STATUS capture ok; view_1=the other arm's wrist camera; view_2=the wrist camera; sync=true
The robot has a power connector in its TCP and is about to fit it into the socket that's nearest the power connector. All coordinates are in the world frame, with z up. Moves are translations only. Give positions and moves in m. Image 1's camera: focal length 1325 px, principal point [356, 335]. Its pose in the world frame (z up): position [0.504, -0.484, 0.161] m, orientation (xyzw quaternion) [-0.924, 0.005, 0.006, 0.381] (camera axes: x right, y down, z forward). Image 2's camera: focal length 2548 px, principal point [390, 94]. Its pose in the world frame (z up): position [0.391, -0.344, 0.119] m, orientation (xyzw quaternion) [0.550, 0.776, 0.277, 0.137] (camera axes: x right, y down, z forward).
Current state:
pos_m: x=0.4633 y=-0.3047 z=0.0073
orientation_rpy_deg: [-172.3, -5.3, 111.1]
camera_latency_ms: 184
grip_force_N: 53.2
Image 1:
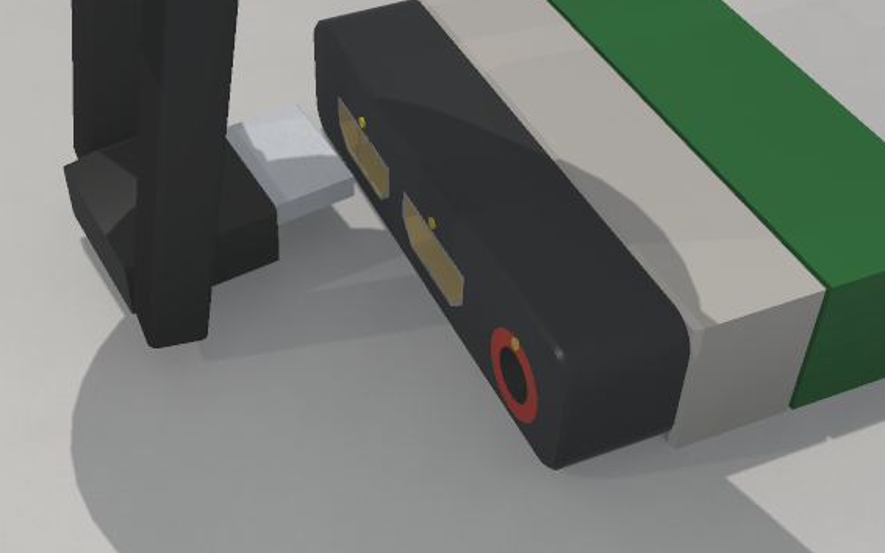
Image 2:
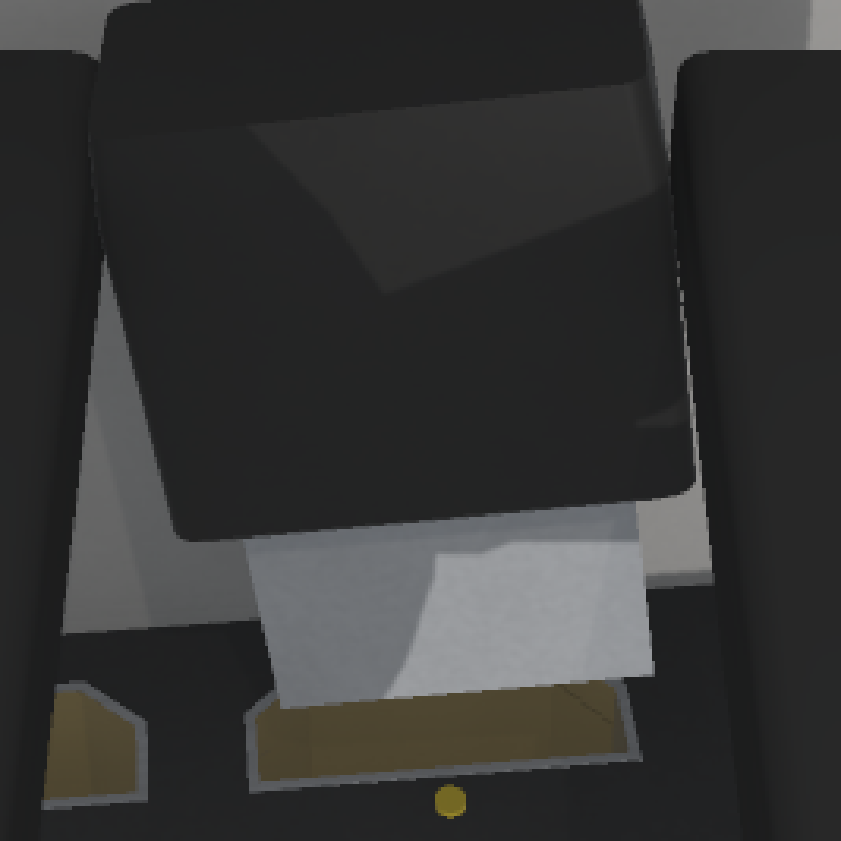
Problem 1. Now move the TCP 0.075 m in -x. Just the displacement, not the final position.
x=-0.0750 y=0.0000 z=0.0000
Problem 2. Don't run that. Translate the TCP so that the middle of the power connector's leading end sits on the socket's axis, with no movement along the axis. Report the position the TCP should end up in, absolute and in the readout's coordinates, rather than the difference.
x=0.4639 y=-0.3063 z=0.0066
